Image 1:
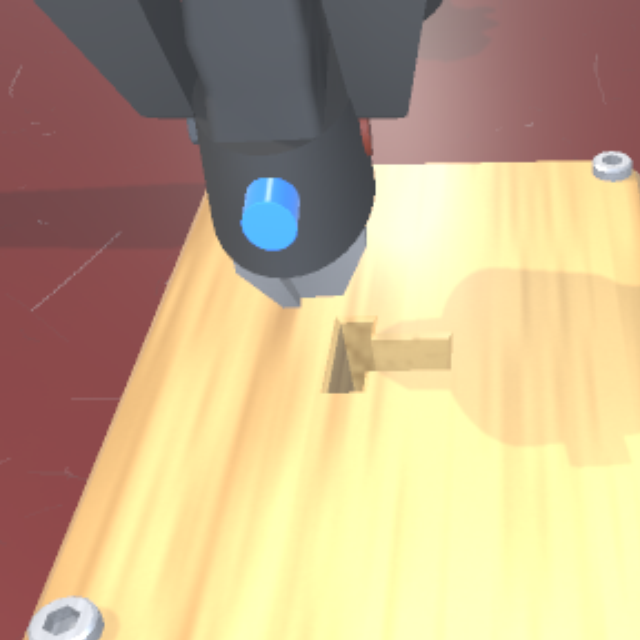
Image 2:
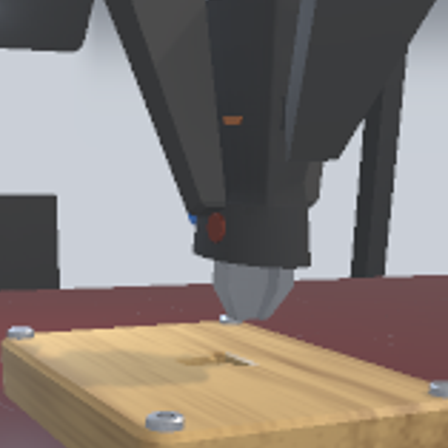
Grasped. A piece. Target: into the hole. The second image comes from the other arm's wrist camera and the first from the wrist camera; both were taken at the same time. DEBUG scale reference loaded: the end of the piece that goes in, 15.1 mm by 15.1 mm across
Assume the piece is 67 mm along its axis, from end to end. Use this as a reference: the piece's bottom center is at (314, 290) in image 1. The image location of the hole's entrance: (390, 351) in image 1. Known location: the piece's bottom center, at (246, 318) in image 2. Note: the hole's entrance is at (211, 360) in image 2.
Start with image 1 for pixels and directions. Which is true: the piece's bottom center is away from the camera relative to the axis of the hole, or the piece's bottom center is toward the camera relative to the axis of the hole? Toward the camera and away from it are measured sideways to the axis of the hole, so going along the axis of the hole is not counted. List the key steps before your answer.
Image 1: bottom at (314, 290), hole at (390, 351)
Image 2: bottom at (246, 318), hole at (211, 360)
Let g be the gap along the axis, d the offset away from image 1's camera, and s the offset to the right in image 1
s ≈ -8.2 mm
In image 1 it looks 9.0 mm out along the axis: 0.8 g + 0.6 d + 0.02 s = 9.0
In image 2 it looks 10.1 mm out along the axis: 0.98 g - 0.16 d - 0.13 s = 10.1
Solving: g = 9.6 mm, d = 2.4 mm
Answer: Away
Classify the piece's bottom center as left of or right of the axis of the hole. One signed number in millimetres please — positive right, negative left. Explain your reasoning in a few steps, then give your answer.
Bottom at (314, 290), hole at (390, 351)
Gap along the axis ≈ 9.6 mm
Pushed straight in, it lands at (328, 350)
Its miss has a component of 60.7 px left
Scale that way ≈ 7.42 px/mm
Offset = 60.7 / 7.42 = 8.2 mm
Answer: -8.2
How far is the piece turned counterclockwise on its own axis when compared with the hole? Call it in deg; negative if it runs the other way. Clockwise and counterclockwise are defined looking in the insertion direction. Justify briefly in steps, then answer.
Across its bottom, its midline runs from (285, 292) to (343, 288)
Matched to the hole, that would run from (285, 290) to (343, 290)
So it's rolled about 6° counterclockwise
Answer: +6
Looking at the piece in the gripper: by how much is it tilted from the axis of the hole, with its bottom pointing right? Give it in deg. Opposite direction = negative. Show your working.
Bottom at (314, 290)
30 mm back along its center line: (267, 46)
If it were straight, that would be at (260, 49)
The difference has a component of 8.0 px right
At about 9.66 px/mm, that's 8.0 / 9.66 = 0.8 mm
Its rear end leans asin(0.8 / 30) = 2° that way, so its bottom points left
Answer: -2
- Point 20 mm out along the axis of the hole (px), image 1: (368, 219)
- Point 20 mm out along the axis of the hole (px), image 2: (214, 274)
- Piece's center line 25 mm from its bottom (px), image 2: (250, 207)
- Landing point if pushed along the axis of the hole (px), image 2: (244, 358)
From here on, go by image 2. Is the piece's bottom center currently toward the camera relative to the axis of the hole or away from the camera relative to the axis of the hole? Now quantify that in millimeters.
3.5 mm away
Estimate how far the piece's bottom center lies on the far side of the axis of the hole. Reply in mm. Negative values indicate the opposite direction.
+3.5
